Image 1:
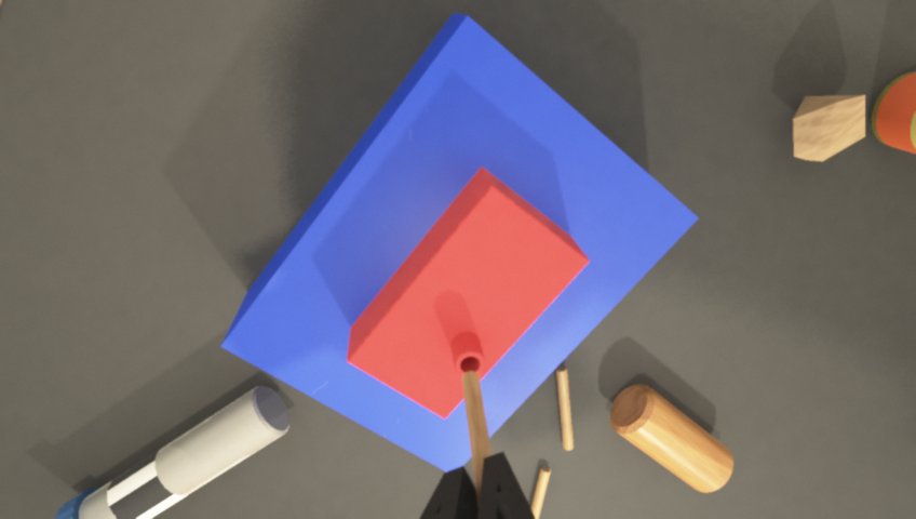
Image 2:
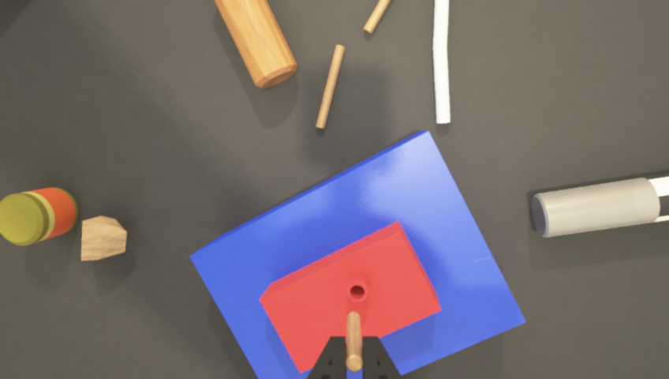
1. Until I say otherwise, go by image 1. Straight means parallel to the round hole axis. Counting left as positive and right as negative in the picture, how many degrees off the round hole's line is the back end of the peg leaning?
3°

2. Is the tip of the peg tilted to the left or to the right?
The tip is tilted to the right.

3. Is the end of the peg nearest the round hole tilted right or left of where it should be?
right

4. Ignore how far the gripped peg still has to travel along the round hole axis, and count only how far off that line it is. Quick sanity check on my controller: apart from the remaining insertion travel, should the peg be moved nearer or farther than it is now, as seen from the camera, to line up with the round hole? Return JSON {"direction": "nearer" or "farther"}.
{"direction": "farther"}

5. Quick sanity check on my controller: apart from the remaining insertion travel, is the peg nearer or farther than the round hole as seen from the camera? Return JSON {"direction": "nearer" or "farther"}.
{"direction": "nearer"}

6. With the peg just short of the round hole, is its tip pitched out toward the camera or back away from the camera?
Out toward the camera
